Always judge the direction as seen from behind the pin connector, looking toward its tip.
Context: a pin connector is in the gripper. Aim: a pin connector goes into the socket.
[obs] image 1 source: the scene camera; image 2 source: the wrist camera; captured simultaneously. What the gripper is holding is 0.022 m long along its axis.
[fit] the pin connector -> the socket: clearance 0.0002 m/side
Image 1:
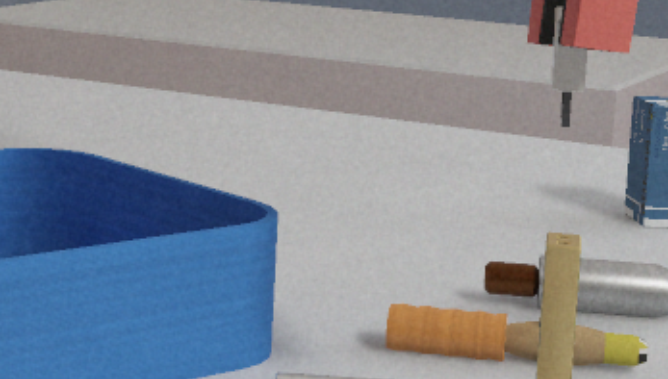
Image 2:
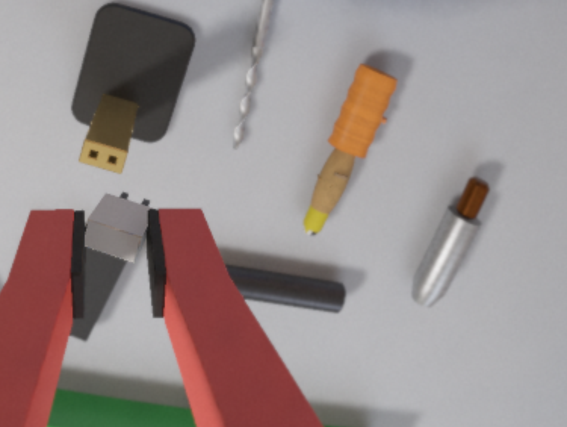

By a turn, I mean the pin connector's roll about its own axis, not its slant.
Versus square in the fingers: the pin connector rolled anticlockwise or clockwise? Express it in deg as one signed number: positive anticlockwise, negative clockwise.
-14
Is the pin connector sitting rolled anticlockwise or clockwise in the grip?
clockwise
